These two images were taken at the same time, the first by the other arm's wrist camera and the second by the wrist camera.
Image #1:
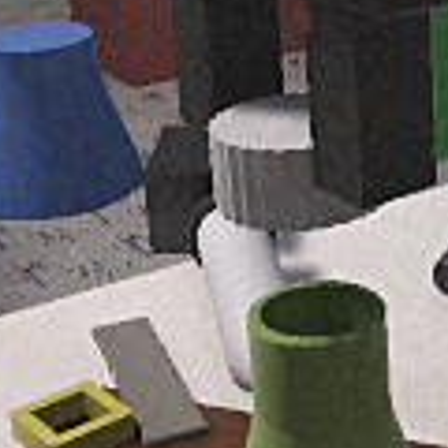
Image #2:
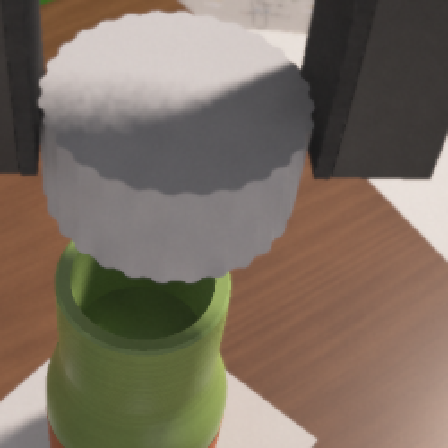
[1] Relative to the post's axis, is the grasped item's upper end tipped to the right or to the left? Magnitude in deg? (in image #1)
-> 1° left

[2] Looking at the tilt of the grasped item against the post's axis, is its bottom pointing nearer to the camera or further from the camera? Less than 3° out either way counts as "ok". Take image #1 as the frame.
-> ok

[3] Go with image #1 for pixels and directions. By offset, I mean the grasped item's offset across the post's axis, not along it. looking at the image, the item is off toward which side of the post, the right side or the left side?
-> the left side

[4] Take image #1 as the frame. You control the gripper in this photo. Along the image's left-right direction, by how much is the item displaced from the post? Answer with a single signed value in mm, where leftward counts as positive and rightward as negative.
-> +0.9 mm

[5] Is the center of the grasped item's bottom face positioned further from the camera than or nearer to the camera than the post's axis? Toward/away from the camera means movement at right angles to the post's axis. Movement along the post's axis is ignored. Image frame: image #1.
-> Further

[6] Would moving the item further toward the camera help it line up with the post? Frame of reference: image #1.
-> Yes
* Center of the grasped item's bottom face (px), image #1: (303, 196)
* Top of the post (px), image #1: (316, 309)
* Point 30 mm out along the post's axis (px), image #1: (306, 159)
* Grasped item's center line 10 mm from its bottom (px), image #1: (299, 146)
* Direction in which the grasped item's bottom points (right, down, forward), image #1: [0.07, 0.96, 0.27]
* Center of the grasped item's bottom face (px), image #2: (169, 181)
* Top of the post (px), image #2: (143, 277)
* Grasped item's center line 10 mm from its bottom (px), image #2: (174, 125)
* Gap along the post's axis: 21.8 mm
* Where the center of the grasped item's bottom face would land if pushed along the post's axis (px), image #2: (161, 281)
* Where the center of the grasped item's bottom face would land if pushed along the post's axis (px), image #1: (310, 304)

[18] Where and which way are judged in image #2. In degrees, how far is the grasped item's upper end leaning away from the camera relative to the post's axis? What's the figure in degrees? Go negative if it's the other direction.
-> 1
